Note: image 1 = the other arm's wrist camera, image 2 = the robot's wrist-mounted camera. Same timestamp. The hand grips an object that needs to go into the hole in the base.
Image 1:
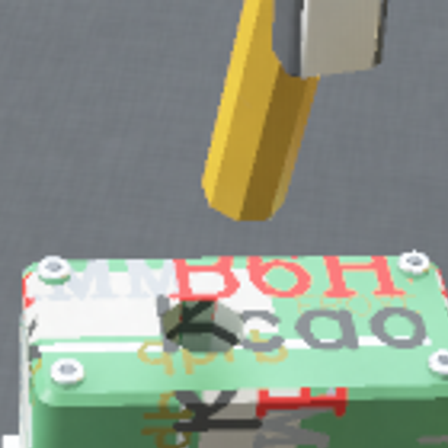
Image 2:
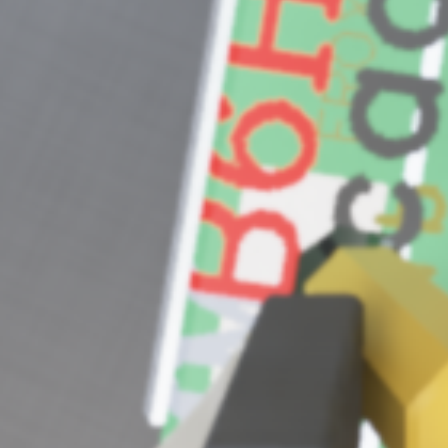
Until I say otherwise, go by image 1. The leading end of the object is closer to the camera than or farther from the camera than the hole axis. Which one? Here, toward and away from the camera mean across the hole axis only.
Farther
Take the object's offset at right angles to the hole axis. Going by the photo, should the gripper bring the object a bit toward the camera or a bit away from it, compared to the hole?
A bit toward the camera, 1 mm.
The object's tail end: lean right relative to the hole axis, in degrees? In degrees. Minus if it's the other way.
6
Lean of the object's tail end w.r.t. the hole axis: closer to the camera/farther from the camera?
Closer
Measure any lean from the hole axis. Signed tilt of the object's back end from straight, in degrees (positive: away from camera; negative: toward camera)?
-6°
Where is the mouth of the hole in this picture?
[204, 325]
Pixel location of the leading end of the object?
[242, 196]
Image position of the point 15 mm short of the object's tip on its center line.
[261, 124]
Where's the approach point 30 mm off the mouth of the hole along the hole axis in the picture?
[221, 180]
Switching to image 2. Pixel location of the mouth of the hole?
[351, 287]
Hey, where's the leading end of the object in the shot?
[362, 306]
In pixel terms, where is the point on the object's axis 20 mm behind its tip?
[396, 342]
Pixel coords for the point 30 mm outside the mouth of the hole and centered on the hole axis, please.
[359, 350]
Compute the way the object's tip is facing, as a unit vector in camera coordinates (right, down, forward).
[-0.22, 0.09, 0.97]
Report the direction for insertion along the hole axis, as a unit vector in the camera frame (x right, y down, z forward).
[-0.09, 0.03, 1.00]
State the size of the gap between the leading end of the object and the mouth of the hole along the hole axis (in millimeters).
27
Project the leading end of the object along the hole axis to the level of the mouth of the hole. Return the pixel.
[355, 255]
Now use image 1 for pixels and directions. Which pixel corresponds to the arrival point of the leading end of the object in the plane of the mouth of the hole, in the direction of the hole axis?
[226, 324]
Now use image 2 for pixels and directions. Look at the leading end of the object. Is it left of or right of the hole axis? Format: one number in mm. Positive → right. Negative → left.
0
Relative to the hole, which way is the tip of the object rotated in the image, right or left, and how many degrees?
Left, 7 degrees
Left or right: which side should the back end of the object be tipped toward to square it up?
Left
